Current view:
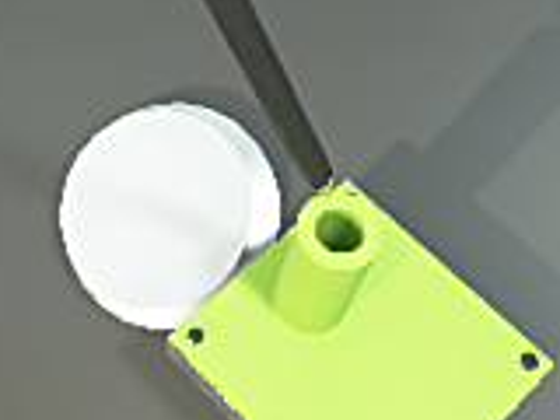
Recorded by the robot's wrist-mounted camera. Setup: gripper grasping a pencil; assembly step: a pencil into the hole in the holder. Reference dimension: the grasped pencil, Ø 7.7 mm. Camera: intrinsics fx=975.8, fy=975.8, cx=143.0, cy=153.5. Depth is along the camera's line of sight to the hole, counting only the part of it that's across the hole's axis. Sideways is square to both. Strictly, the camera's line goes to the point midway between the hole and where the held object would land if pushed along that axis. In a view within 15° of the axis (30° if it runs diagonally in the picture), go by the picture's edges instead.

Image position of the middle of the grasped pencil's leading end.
[329, 197]
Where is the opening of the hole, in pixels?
[339, 230]
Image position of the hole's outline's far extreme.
[348, 209]
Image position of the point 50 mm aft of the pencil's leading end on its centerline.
[279, 100]
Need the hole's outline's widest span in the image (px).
52 px
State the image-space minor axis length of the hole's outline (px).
46 px
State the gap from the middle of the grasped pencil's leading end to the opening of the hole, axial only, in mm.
2 mm
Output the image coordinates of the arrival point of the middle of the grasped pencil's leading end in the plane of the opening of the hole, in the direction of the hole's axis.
[327, 201]
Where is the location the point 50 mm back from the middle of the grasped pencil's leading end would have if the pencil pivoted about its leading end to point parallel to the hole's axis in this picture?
[368, 94]
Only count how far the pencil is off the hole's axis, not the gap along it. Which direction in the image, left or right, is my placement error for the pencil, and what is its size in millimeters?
Left, 6 mm
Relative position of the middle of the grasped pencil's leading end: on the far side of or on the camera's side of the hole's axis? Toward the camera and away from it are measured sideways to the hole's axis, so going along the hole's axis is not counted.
far side
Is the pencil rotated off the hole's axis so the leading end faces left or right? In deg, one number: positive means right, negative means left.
20
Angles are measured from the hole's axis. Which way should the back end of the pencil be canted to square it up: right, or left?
It should be canted right.
